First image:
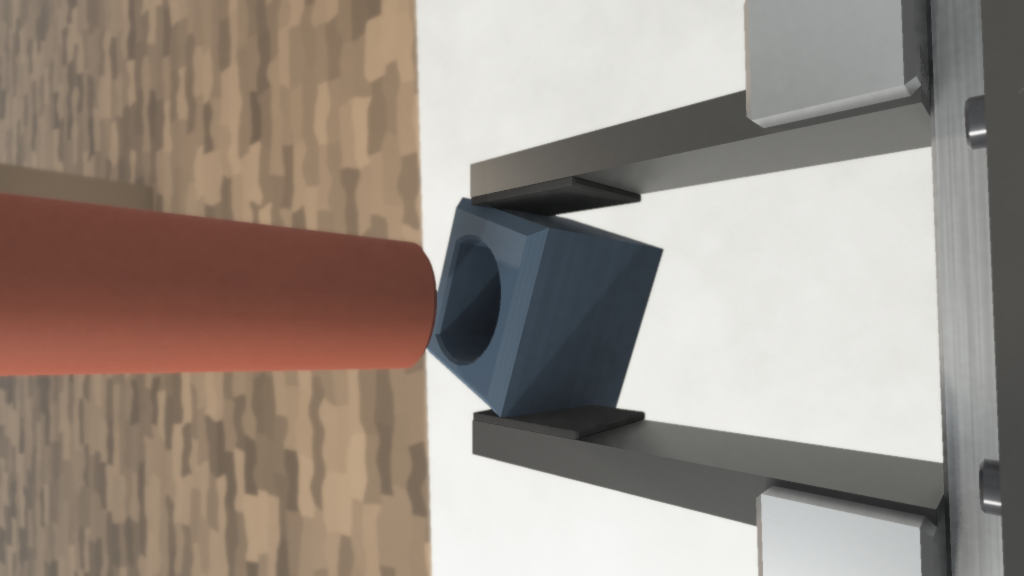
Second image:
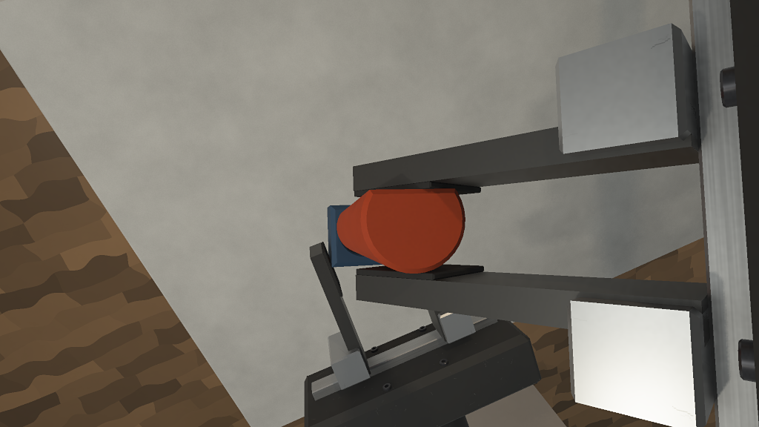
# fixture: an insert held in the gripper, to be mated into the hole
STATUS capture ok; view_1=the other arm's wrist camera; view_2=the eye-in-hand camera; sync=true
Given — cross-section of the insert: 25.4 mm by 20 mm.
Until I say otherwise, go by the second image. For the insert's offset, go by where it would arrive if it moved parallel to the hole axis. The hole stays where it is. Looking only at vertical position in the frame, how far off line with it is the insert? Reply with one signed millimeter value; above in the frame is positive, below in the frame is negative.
+1.9 mm
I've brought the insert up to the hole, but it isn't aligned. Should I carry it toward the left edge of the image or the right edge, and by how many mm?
The right edge, 2.6 mm
